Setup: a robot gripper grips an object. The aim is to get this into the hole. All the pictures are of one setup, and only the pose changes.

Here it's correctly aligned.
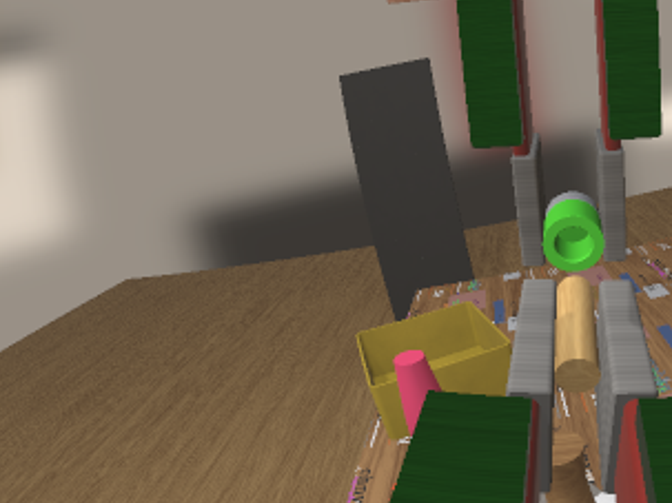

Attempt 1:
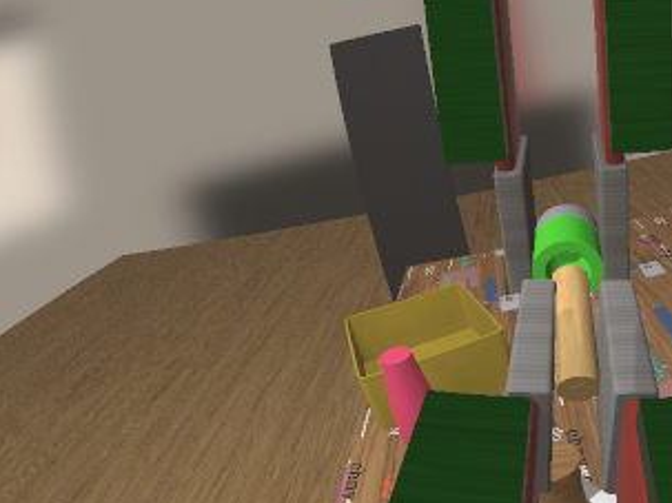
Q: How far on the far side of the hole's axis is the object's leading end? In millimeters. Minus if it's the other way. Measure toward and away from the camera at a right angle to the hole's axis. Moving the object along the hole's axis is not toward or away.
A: -1.8
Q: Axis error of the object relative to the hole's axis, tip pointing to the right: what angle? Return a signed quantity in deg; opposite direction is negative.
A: -2
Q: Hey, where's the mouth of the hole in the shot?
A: (568, 271)
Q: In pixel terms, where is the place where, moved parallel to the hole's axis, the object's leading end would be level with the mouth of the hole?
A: (569, 266)
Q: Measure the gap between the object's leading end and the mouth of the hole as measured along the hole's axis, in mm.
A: 6.0
